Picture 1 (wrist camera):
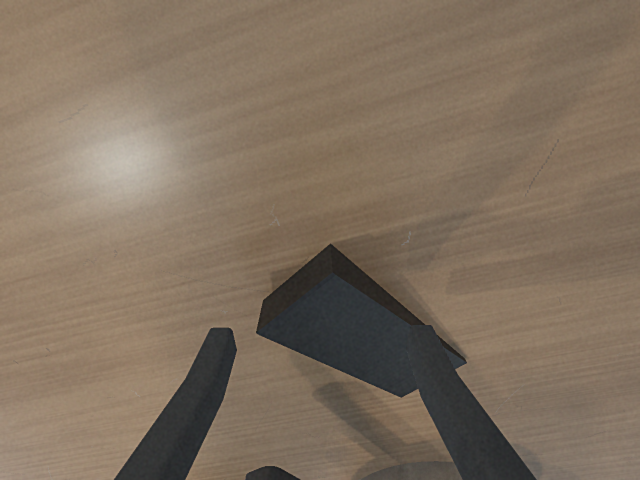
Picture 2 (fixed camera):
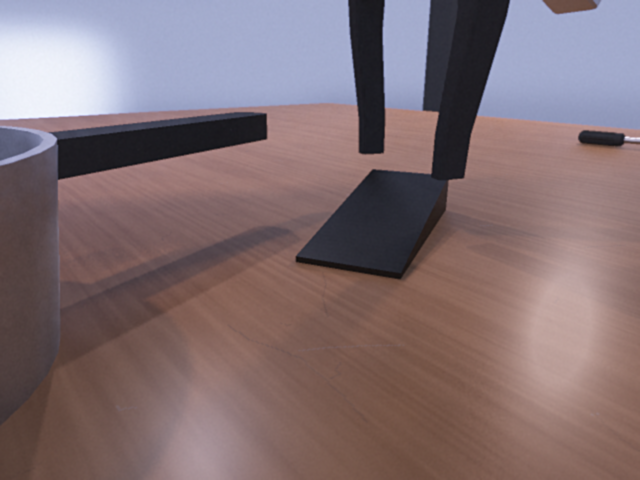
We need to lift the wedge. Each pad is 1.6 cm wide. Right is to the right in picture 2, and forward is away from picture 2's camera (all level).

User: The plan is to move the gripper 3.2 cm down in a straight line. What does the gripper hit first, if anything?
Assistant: The wedge
